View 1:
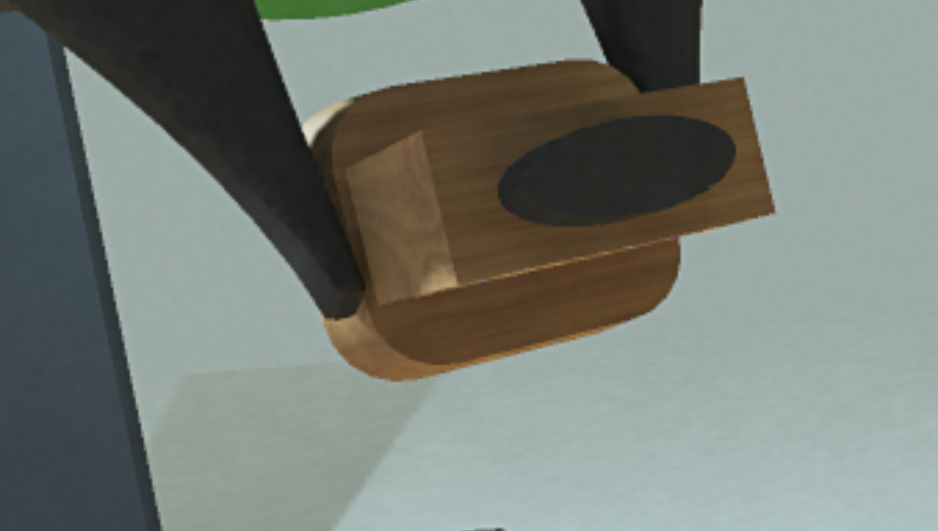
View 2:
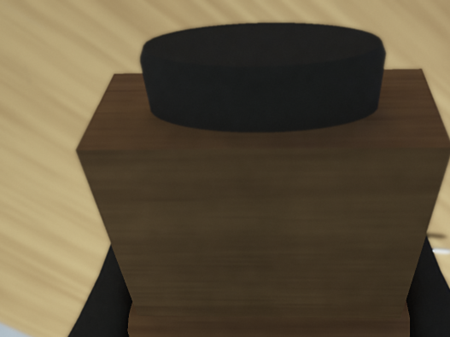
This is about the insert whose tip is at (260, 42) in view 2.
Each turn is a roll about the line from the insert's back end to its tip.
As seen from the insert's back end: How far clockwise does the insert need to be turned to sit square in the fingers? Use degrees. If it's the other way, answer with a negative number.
1.6
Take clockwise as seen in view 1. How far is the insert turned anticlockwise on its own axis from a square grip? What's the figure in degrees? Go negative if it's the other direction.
-1.6
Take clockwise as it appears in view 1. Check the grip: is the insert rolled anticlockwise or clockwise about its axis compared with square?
clockwise
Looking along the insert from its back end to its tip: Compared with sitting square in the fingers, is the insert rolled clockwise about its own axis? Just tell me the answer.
no
